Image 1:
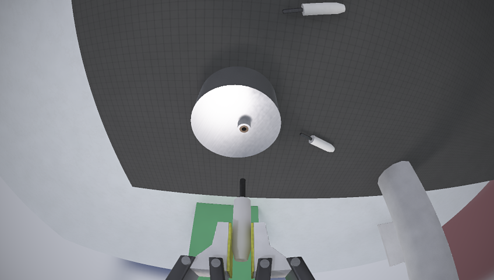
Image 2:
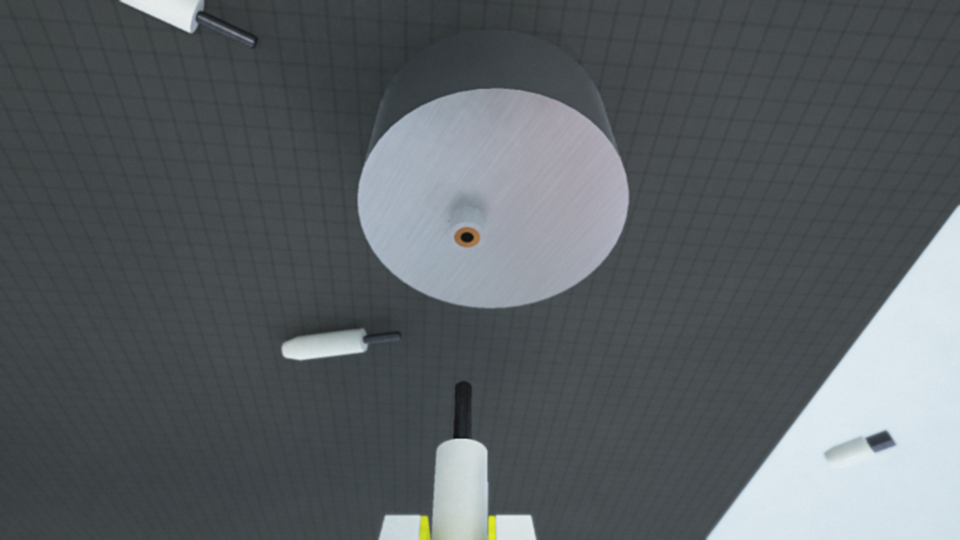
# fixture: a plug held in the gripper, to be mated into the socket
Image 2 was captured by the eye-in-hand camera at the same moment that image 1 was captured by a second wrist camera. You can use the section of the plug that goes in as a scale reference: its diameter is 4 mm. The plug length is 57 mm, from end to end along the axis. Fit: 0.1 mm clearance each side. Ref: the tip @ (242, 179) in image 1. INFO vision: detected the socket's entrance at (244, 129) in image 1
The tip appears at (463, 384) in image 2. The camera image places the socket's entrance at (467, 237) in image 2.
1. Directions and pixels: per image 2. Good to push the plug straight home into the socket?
Yes. It's lined up and straight, so push it straight in.
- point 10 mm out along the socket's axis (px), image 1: (243, 136)
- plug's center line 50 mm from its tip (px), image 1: (241, 249)
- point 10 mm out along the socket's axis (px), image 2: (466, 258)
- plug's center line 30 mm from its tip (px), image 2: (460, 506)
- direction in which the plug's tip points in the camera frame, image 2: [0.00, -0.68, 0.74]
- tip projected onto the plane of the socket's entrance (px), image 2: (467, 237)
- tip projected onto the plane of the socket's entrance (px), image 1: (244, 129)
